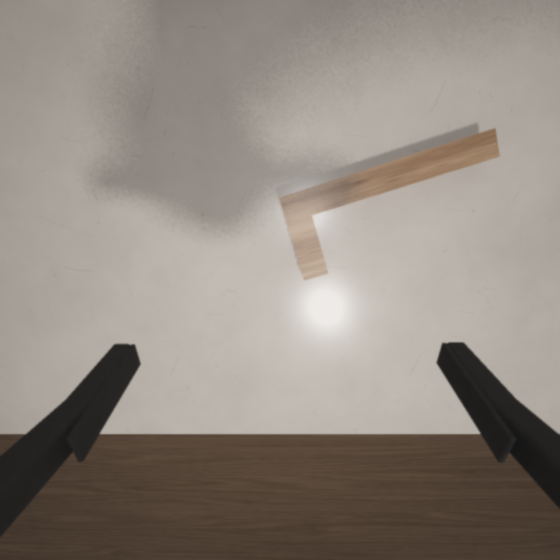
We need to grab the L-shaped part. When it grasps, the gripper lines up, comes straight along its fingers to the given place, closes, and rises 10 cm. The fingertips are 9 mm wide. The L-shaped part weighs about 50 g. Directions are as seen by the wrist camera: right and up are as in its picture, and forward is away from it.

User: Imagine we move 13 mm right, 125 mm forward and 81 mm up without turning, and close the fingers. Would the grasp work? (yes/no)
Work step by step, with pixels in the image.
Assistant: Open fingertips: (232, 208) and (370, 206)
Their height above the table: 15 mm
Way in: clear.
The fingers overlap it by 7 mm from their tips.
Width at the pads: 35 mm
Once gripped, the pads press on it about 15° from head-on.
Weight: about 50 g
Center of mass: (364, 195)
The pads can hold that.
Answer: yes

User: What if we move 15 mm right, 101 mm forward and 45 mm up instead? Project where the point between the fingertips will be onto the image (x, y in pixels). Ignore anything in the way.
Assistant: (305, 251)

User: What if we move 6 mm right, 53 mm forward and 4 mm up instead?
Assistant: (296, 321)

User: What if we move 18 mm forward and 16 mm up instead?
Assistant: (286, 302)

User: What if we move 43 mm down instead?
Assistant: (287, 476)
